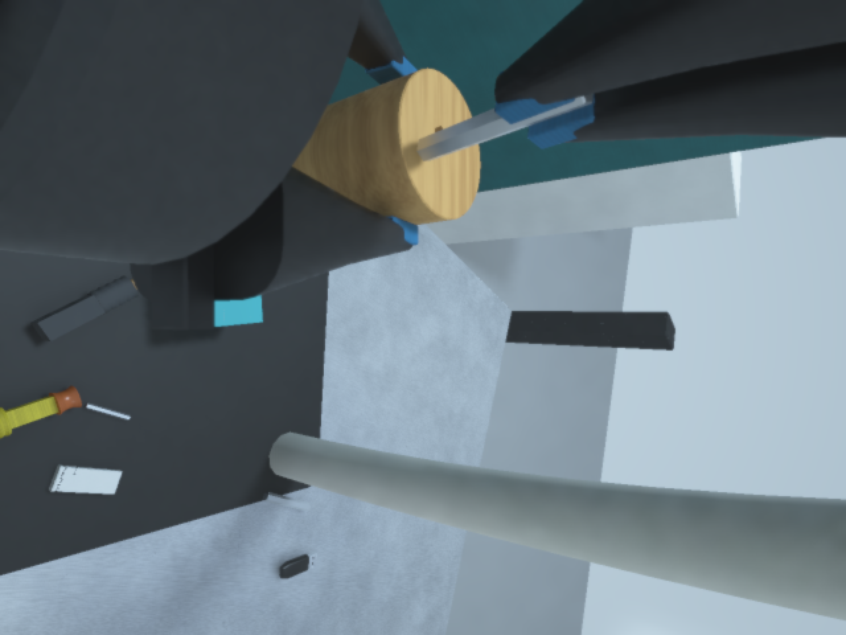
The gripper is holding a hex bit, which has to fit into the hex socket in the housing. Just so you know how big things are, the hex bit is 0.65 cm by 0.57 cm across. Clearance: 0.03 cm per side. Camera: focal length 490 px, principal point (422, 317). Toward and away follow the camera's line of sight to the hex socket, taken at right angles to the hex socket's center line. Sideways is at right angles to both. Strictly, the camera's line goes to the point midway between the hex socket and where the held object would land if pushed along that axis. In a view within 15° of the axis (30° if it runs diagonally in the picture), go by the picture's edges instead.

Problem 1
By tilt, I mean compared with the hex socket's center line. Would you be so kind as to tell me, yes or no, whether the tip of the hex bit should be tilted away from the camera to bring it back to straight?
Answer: No
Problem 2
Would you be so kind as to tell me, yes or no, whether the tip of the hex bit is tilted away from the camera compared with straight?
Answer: Yes
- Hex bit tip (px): (424, 150)
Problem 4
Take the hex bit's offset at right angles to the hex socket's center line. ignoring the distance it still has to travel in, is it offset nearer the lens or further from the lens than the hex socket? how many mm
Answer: nearer the lens, 12.7 mm
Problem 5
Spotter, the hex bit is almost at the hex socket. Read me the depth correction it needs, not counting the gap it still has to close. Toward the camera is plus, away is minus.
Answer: -12.7 mm
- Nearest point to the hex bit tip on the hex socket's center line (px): (446, 136)
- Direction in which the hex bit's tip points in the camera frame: [-0.69, 0.02, 0.73]
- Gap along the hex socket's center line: 1.8 mm
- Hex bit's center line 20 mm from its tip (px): (483, 127)
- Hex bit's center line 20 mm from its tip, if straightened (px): (491, 132)
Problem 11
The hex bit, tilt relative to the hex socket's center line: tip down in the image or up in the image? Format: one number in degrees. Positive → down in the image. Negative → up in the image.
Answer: +4
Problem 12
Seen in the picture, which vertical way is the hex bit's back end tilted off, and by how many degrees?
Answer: Up, 4°
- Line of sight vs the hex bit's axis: 47°
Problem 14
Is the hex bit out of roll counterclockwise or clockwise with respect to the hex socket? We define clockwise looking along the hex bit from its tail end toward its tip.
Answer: Clockwise
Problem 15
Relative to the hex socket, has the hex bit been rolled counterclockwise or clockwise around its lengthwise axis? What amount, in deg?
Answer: Clockwise, 12°
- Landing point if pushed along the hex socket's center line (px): (418, 151)
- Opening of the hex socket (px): (441, 138)
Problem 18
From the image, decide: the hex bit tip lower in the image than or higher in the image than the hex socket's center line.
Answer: Lower
